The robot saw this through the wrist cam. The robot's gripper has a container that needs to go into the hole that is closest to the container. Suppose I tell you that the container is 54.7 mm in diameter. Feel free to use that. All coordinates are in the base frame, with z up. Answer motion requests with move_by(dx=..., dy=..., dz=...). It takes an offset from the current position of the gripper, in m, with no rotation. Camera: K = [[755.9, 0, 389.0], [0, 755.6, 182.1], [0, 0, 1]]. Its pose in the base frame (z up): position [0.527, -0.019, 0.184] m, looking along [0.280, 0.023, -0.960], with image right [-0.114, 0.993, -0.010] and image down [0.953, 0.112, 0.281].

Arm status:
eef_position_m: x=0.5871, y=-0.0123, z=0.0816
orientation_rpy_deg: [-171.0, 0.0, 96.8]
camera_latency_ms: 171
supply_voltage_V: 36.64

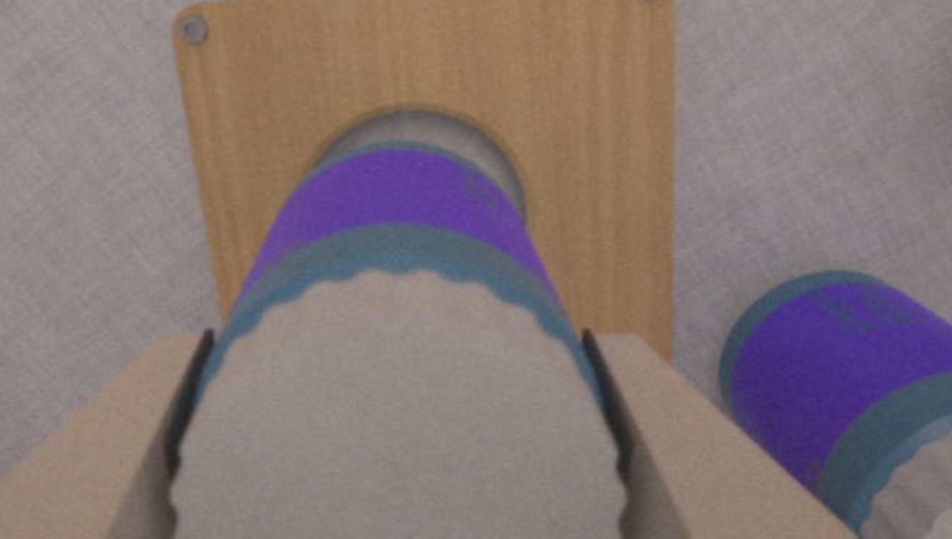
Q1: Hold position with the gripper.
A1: move_by(dx=0.0000, dy=0.0000, dz=0.0000)
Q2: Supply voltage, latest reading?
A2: 36.64 V
